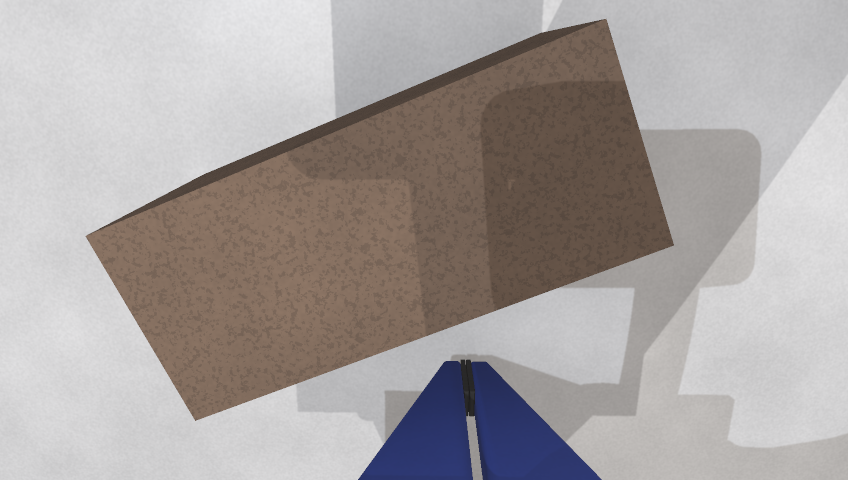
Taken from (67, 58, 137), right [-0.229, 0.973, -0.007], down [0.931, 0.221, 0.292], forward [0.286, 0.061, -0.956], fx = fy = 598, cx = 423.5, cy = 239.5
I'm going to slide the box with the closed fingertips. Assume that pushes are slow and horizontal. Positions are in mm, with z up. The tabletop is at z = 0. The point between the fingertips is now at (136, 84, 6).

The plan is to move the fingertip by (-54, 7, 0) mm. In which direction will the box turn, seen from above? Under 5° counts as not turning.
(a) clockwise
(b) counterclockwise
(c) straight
b

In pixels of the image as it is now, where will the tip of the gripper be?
(556, 165)

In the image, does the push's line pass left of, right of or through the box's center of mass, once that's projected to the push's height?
Right of it
